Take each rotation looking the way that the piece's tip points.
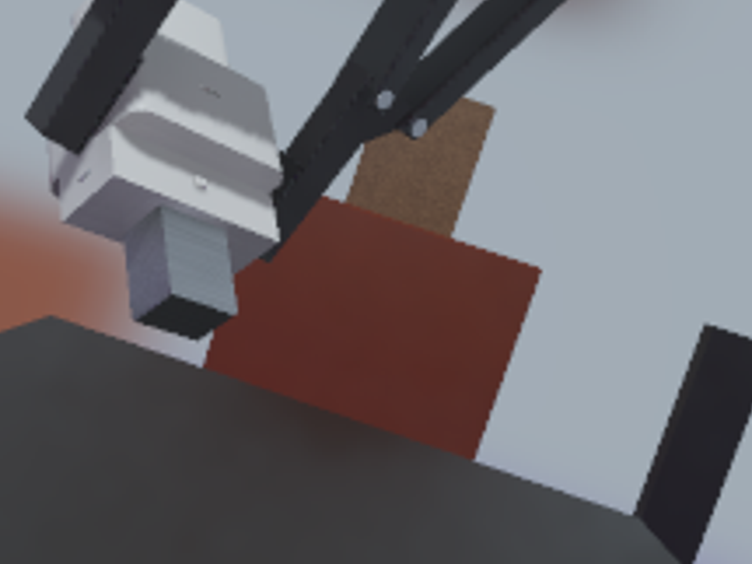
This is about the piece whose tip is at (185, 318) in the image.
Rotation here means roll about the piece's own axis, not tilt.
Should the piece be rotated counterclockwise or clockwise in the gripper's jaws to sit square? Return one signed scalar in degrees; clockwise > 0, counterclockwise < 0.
-8.6
